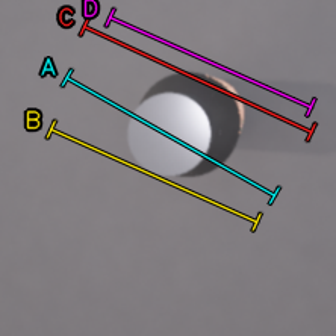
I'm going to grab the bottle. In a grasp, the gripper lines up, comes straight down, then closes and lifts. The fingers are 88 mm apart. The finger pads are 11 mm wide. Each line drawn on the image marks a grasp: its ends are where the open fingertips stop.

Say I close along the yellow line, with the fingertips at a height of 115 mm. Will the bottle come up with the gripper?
No.
